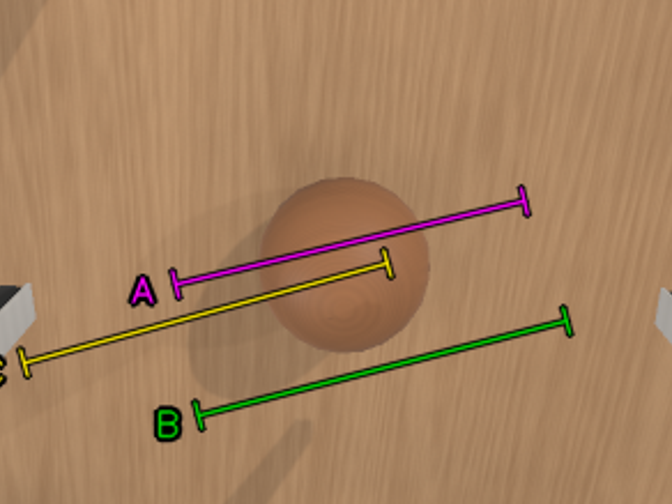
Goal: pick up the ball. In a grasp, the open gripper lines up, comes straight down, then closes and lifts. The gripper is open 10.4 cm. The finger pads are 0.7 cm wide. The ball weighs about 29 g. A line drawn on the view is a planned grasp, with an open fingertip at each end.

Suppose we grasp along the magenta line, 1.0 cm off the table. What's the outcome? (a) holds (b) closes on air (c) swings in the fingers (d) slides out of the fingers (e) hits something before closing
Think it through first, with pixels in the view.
Open fingertips: [175, 284] and [524, 201]
Way in: clear.
The fingers overlap it by 3.6 cm from their tips.
Width at the pads: 4.5 cm
Once gripped, the pads press on it head-on.
Weight: about 29 g
Center of mass: [343, 262], 0.2 cm horizontally from the middle of where it's gripped
The pads can hold that.
Answer: a
